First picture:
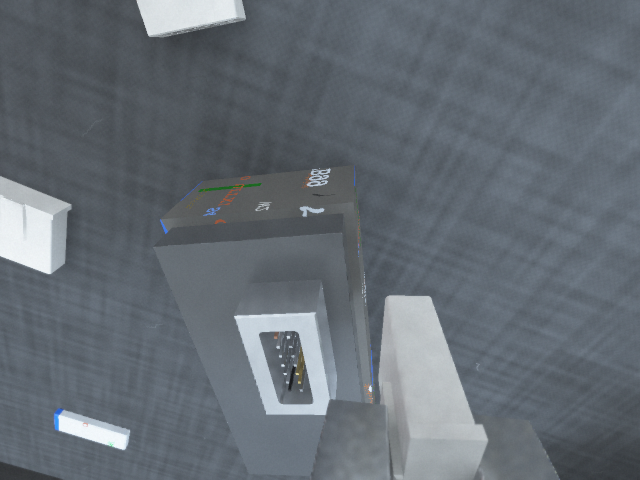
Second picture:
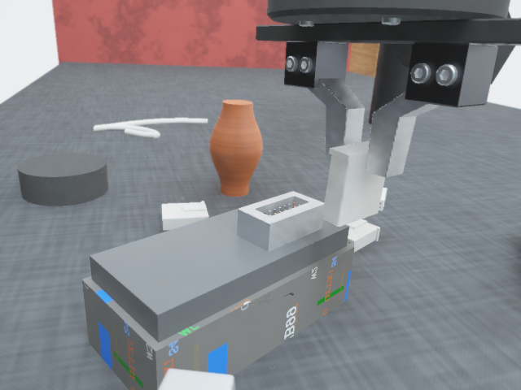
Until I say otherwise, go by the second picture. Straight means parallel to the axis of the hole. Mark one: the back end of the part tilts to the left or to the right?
right
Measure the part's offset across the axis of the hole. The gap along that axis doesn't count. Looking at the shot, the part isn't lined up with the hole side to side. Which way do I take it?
Left
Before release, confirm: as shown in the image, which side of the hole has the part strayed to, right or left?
Right
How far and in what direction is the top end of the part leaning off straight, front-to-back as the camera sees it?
2.5° toward the camera
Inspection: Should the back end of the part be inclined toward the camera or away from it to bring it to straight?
The back end should be inclined 2.5° away from the camera.
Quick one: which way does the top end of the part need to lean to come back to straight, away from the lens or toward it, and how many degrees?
Away from the lens, 2.5°
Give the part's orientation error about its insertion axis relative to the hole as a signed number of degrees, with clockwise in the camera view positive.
6.4°
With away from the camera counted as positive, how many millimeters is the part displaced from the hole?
-7.2 mm
